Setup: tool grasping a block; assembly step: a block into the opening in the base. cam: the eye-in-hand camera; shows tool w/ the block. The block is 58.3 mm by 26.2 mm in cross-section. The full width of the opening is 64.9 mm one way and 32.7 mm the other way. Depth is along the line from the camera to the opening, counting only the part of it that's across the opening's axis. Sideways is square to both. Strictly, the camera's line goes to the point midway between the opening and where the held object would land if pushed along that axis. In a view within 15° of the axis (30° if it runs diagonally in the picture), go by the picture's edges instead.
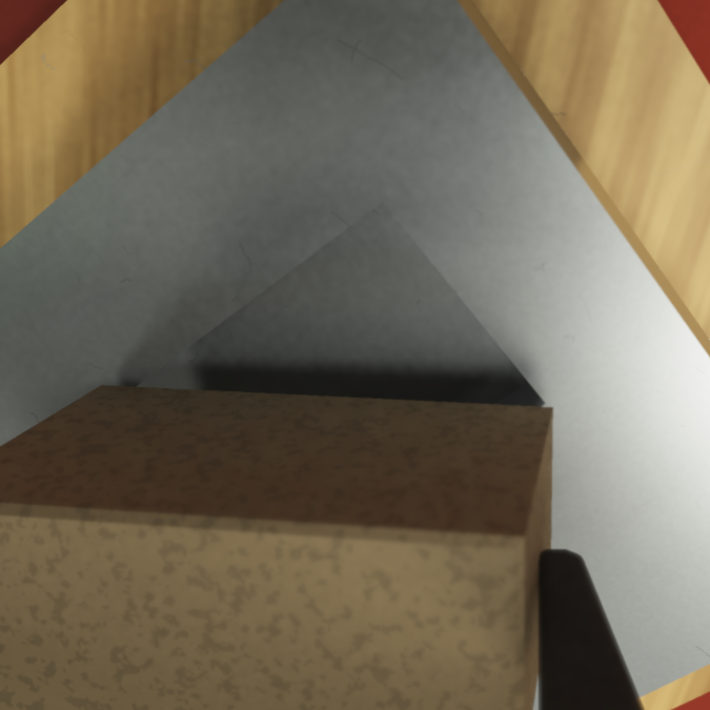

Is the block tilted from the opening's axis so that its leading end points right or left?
Right
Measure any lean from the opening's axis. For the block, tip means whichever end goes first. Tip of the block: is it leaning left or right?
Right.
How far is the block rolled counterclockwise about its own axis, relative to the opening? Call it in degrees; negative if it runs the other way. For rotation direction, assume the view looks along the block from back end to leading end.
-35.9
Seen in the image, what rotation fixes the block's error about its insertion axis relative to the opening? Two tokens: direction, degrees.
anticlockwise 35.9
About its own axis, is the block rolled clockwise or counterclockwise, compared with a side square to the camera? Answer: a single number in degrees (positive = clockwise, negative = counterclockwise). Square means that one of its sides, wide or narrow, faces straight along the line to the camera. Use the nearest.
-34.9
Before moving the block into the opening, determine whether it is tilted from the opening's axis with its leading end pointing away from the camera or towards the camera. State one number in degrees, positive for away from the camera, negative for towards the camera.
2.7
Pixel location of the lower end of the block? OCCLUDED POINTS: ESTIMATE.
(330, 485)
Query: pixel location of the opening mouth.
(278, 436)
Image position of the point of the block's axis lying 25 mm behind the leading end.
(244, 607)
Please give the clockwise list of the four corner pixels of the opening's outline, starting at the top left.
(27, 468), (382, 202), (545, 403), (197, 619)
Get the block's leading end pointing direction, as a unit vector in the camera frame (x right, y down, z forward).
[0.11, -0.31, 0.94]
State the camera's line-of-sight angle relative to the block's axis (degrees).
35.5°
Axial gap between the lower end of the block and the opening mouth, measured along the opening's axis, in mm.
4 mm
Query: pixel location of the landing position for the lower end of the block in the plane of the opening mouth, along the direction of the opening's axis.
(339, 467)
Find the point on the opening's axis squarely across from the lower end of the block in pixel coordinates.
(266, 454)
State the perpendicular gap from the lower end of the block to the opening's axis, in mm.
9 mm
